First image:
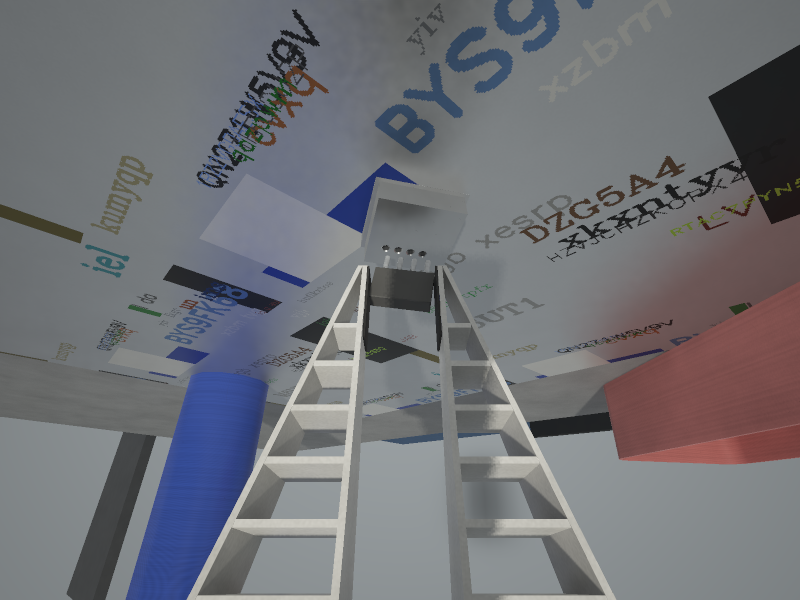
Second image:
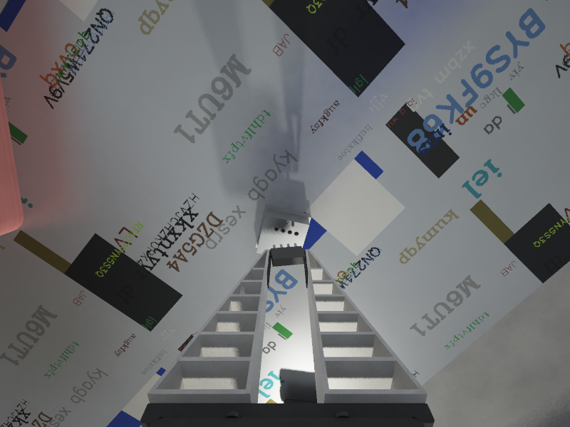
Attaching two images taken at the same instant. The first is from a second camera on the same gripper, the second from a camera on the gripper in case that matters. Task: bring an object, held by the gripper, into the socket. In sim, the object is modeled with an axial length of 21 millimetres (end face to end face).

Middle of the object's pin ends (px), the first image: (407, 259)
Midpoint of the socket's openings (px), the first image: (404, 251)
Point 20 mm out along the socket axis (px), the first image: (405, 289)
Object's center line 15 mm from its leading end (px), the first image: (402, 290)
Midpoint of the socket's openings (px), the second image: (286, 231)
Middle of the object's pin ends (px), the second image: (284, 245)
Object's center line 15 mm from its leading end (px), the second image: (287, 256)
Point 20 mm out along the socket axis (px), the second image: (285, 246)
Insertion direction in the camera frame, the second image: [0.01, -0.41, 0.91]
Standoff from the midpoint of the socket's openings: 9.8 mm
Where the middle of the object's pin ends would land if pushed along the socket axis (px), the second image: (284, 238)
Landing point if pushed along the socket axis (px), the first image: (407, 241)
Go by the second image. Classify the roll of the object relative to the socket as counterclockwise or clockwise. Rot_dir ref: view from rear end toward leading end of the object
Counterclockwise
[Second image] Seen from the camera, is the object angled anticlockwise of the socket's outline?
Yes
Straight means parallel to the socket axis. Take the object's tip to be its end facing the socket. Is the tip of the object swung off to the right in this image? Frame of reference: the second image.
No.
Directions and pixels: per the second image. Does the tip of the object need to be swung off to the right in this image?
Yes.
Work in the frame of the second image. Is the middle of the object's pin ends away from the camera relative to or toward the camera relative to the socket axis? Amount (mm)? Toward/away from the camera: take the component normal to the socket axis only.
5.5 mm away
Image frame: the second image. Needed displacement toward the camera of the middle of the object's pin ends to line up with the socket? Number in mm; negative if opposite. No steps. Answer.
+5.5
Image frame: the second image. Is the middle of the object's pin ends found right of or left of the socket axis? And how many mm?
0.9 mm left
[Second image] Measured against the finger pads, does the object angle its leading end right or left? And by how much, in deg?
8° left
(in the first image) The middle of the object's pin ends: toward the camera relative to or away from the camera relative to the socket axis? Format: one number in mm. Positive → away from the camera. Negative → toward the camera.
-5.5
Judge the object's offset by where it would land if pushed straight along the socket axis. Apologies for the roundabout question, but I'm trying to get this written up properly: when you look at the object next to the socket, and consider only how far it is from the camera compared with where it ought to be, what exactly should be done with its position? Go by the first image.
Move it farther from the camera
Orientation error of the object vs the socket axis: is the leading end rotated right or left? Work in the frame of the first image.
Right
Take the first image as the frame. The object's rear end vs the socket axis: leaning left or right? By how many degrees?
9° left
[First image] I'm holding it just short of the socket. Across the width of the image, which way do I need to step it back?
To the left.
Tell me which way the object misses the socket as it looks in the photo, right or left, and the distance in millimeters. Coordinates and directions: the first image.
Right, 1.3 millimeters
